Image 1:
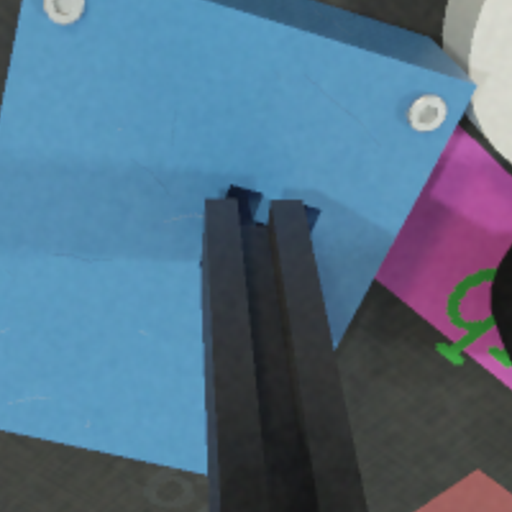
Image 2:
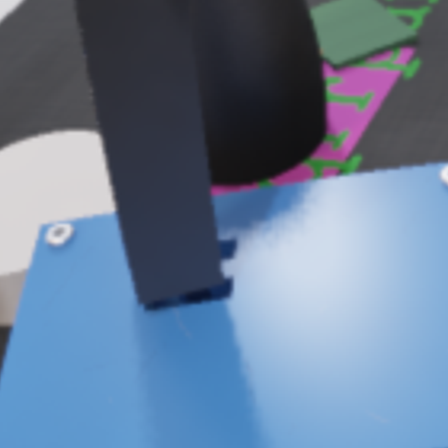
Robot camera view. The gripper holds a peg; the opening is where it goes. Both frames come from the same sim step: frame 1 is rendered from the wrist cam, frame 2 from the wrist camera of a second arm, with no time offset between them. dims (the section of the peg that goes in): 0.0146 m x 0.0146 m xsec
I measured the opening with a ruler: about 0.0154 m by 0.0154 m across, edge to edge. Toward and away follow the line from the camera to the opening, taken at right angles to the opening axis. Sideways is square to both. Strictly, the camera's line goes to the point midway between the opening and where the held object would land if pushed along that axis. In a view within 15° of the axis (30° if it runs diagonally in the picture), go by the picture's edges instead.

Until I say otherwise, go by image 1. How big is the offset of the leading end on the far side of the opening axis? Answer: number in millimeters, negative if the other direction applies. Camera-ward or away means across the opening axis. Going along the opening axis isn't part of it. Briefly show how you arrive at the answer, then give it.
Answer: Image 1: leading end at (249, 238), opening at (258, 239)
Image 2: leading end at (173, 267), opening at (191, 273)
Let g be the gap along the axis, d the offset away from image 1's camera, and s the offset to the right in image 1
s ≈ -1.4 mm
In image 1 it looks -0.5 mm out along the axis: 0.49 g + 0.87 d + 0.01 s = -0.5
In image 2 it looks 2.0 mm out along the axis: 0.77 g + 0.17 d + 0.61 s = 2.0
Solving: g = 4.4 mm, d = -3.0 mm
=> -3.0
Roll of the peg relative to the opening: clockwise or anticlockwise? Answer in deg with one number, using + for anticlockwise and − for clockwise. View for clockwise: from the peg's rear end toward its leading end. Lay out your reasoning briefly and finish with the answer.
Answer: Across its leading end, its midline runs from (202, 237) to (296, 238)
Matched to the opening, that would run from (205, 226) to (292, 249)
So it's rolled about 17° anticlockwise
=> 17
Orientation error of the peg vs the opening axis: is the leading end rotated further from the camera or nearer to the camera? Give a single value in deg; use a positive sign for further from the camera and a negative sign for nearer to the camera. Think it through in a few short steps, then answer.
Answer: If it were straight, the peg would be seen about 29° from end-on
It's seen about 35° from end-on
Its rear end leans 35 - 29 = 6° further from the camera, so its leading end points nearer to the camera
=> -6
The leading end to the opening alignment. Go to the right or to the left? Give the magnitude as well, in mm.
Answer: right, 1.4 mm
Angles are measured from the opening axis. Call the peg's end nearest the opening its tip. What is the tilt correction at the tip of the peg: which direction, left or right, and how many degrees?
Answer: Left, 3°
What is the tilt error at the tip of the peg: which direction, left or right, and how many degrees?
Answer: Right, 3°
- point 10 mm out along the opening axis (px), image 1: (266, 270)
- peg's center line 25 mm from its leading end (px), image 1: (261, 346)
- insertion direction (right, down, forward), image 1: [0.01, -0.60, 0.80]
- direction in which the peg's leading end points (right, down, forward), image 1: [0.04, -0.68, 0.73]
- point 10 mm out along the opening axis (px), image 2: (176, 229)
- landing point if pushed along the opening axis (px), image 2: (179, 286)
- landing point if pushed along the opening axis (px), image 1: (246, 225)
